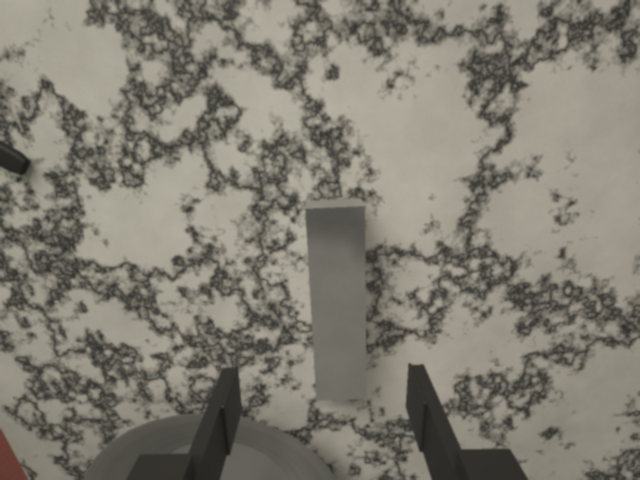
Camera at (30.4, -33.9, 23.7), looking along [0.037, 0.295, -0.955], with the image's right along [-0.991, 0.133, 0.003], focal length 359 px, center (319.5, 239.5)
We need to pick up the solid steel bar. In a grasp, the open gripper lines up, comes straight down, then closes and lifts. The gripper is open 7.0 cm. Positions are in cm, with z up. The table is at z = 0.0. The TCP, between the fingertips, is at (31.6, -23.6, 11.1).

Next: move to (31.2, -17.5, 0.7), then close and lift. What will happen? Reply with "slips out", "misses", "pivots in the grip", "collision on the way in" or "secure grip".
pivots in the grip

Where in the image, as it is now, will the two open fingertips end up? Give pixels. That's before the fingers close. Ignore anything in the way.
(290, 358) and (384, 357)

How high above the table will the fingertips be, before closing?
0.7 cm

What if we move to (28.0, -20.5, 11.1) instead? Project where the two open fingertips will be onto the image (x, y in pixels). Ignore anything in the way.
(335, 437) and (493, 434)

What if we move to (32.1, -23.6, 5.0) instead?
(254, 316) and (374, 314)

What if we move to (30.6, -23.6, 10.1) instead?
(268, 370) and (426, 367)

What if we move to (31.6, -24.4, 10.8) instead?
(239, 367) and (406, 365)

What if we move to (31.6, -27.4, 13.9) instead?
(197, 350) and (420, 346)

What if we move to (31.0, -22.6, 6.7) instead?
(272, 346) and (400, 344)

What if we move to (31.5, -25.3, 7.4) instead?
(252, 309) and (390, 306)

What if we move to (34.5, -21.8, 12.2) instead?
(174, 450) and (345, 447)
